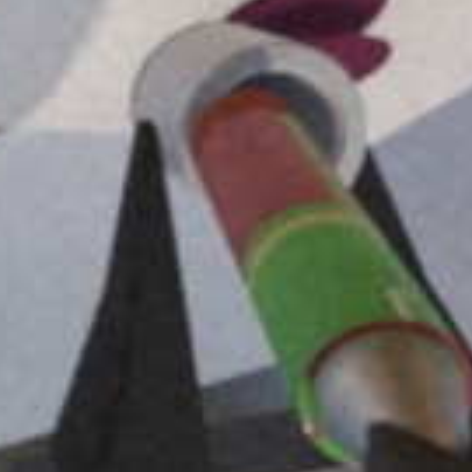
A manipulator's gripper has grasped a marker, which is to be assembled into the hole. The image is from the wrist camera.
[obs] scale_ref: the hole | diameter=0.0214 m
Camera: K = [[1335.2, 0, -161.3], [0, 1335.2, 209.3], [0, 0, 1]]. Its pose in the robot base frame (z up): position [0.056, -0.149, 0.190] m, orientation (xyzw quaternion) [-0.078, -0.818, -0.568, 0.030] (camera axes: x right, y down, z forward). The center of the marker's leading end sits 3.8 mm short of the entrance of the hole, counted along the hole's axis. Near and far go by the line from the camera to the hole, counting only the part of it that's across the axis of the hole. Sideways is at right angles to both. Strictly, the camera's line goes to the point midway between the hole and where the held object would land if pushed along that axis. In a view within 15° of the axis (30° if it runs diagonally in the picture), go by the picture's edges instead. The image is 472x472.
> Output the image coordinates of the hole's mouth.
(273, 136)
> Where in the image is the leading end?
(243, 139)
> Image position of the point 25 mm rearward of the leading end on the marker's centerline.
(273, 193)
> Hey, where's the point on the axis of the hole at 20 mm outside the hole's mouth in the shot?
(316, 159)
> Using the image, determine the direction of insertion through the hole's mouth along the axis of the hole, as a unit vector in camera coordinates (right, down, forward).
[0.00, -0.22, 0.97]
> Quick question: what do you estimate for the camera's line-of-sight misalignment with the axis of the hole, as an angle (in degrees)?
20
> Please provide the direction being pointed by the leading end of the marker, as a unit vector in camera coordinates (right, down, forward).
[0.11, -0.36, 0.93]
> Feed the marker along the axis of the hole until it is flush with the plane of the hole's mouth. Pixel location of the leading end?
(236, 135)
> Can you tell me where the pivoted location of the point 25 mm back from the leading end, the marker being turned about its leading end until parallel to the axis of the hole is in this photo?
(294, 170)
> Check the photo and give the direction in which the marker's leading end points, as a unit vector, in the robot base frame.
[-0.13, 0.75, -0.64]
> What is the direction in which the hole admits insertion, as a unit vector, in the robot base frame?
[0.00, 0.83, -0.55]
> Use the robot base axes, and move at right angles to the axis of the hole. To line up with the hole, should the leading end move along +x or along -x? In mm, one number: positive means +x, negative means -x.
-6.0
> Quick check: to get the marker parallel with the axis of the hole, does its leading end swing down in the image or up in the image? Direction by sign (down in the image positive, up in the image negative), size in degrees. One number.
10
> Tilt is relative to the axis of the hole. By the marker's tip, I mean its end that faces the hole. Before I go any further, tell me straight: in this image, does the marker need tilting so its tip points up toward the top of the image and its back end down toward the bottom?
No
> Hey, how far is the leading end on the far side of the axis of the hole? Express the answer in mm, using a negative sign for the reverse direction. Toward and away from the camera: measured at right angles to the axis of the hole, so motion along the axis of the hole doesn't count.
-5.4
